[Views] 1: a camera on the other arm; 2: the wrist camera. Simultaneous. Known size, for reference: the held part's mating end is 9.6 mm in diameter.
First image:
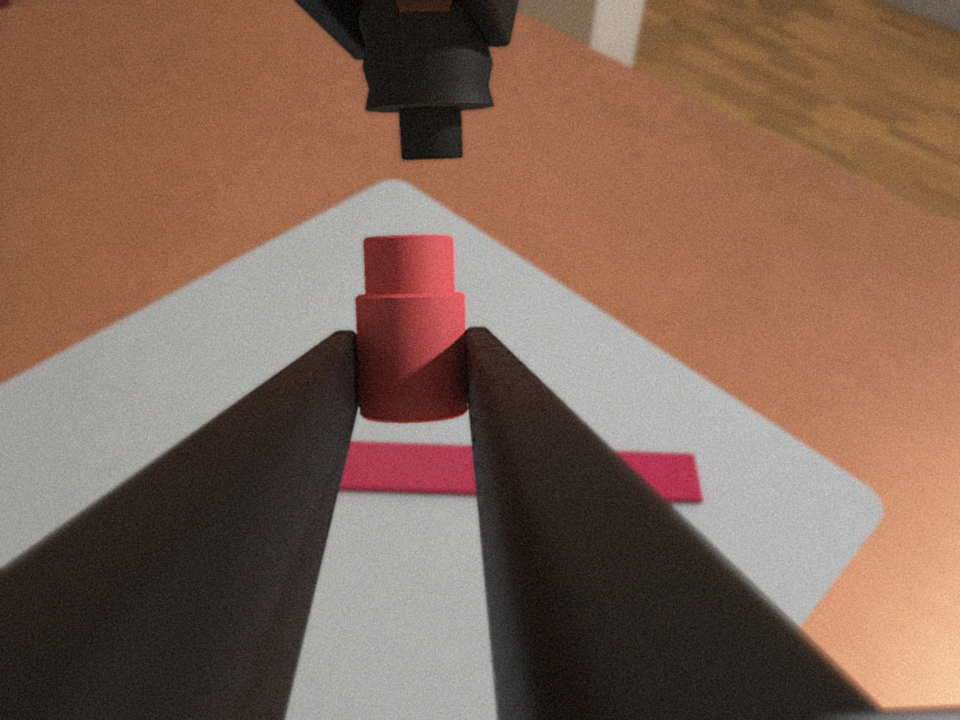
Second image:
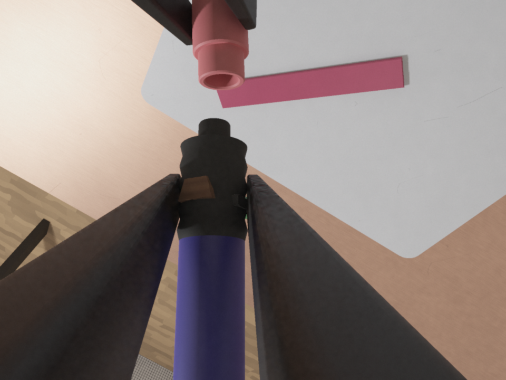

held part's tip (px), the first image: (432, 159)
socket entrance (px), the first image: (408, 237)
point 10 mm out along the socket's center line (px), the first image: (406, 170)
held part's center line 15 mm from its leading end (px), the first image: (427, 56)
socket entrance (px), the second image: (221, 81)
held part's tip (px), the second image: (214, 124)
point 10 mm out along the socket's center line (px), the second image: (222, 114)
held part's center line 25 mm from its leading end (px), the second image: (212, 205)
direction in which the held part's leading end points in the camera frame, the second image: [-0.01, -0.96, 0.29]
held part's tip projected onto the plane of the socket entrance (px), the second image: (213, 87)
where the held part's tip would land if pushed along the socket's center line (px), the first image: (434, 237)

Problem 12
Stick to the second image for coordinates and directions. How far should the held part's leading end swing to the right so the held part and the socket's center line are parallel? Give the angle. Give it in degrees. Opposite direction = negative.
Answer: -2

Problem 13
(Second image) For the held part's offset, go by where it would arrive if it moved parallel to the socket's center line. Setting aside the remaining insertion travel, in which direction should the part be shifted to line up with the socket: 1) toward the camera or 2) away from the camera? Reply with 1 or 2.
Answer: 1

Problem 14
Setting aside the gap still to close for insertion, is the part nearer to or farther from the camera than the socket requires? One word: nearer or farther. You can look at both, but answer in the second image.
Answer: farther

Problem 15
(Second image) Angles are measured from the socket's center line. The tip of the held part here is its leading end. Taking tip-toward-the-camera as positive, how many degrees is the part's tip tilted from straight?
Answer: -7 degrees
